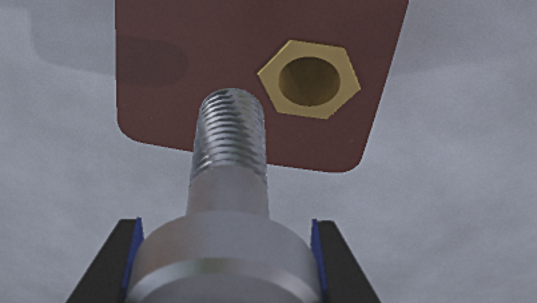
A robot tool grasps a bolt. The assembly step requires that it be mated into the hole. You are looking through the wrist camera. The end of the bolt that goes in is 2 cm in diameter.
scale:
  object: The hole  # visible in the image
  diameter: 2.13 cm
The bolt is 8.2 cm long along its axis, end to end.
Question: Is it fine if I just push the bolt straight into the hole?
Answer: No. Tilt the bolt's tail end 6° left and 10° to the far side, pivoting on its tip. Move the bolt 23.6 mm right and 3.4 mm to the far side. Then slide it straight in.

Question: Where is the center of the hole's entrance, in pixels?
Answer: [309, 82]

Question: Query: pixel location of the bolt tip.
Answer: [231, 114]

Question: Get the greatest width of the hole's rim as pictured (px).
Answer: 62

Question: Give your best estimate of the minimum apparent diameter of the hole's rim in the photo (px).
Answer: 50

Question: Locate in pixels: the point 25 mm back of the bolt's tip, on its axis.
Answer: [229, 161]

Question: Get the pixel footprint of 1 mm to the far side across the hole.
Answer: 2.4

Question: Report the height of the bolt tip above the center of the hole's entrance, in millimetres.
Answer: 25.4

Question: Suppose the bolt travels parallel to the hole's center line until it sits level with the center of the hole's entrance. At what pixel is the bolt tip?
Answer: [241, 66]

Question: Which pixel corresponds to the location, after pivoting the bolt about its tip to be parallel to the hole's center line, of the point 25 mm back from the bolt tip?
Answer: [219, 172]
